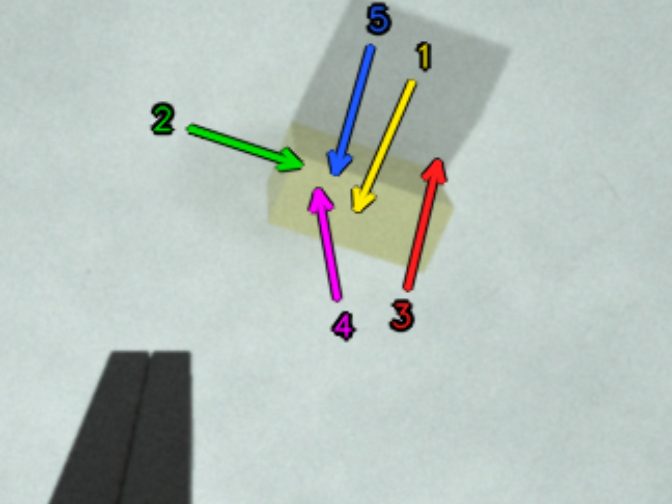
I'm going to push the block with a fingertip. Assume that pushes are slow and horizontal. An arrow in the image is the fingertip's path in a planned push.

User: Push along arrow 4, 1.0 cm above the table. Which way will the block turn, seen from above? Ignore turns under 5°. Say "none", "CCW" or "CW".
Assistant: CW
